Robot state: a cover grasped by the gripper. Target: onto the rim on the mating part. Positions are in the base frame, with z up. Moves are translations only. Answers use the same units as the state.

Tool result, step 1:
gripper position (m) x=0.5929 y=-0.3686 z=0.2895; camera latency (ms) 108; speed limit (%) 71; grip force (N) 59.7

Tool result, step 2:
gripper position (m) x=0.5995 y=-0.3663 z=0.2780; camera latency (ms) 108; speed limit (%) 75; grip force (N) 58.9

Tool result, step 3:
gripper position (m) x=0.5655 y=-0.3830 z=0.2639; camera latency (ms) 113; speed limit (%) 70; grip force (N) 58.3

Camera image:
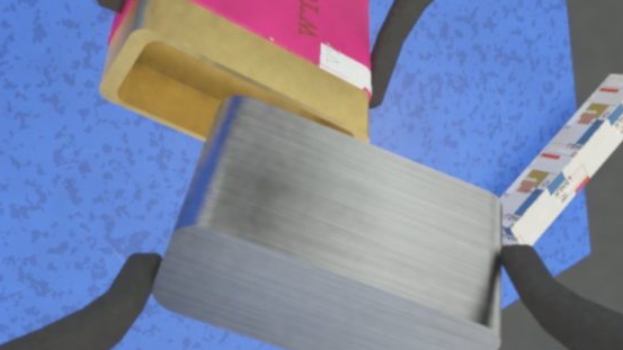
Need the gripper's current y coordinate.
-0.3830 m
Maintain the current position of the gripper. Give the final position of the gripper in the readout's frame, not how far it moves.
x=0.5655 y=-0.3830 z=0.2639
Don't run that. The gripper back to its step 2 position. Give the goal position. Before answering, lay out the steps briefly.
Now at x=0.5655 y=-0.3830 z=0.2639
Move by x=0.0340 y=0.0167 z=0.0141
x: 0.5655 + 0.0340 = 0.5995
y: -0.3830 + 0.0167 = -0.3663
z: 0.2639 + 0.0141 = 0.2780
Answer: x=0.5995 y=-0.3663 z=0.2780
